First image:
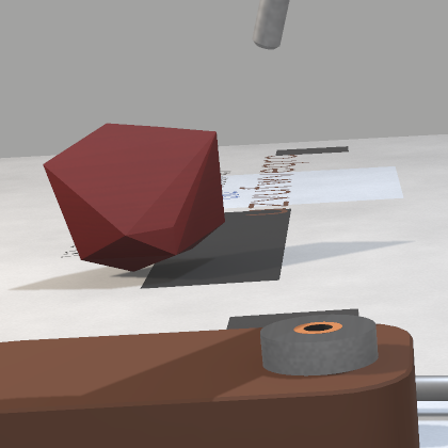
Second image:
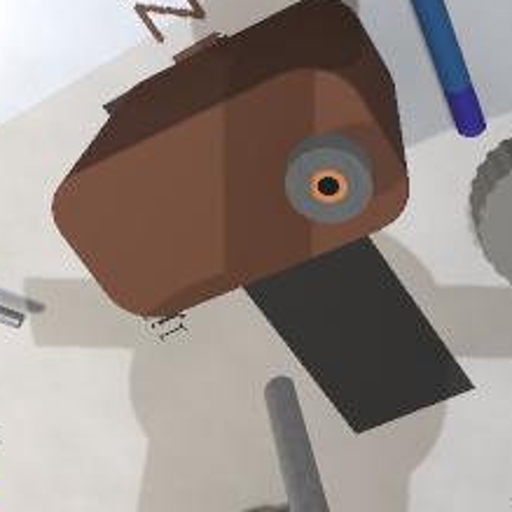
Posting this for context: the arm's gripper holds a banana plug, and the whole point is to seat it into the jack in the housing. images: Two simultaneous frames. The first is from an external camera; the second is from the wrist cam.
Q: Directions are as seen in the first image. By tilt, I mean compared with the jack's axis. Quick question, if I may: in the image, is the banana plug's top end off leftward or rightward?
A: It is off 16° rightward.
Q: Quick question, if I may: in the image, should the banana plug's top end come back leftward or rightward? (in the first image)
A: It should come back 16° leftward.
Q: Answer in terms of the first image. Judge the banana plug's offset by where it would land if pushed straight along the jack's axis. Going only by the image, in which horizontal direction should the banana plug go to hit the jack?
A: Rightward
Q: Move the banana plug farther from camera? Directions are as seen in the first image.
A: No
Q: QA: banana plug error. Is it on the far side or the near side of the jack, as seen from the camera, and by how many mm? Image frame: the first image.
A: Far side, 3 mm
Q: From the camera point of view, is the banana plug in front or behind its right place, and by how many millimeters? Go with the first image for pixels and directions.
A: Behind, 3 mm
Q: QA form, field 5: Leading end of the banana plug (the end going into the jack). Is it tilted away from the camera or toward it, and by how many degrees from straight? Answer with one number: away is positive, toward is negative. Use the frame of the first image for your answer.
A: 12°
